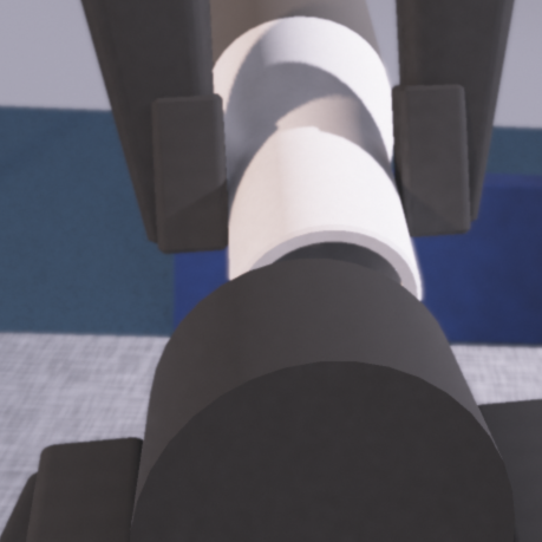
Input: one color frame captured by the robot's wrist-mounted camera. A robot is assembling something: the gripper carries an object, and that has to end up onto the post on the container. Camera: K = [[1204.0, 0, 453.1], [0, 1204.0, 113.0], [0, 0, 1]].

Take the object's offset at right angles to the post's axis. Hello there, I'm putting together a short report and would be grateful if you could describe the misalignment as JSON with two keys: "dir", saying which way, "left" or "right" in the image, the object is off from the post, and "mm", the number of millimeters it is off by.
{"dir": "left", "mm": 2.5}
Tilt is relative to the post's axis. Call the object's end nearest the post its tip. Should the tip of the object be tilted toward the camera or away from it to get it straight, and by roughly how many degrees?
Toward the camera, 17.3°
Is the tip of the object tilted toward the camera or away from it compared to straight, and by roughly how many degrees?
Away from the camera, 17.3°
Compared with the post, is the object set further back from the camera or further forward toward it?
Further forward
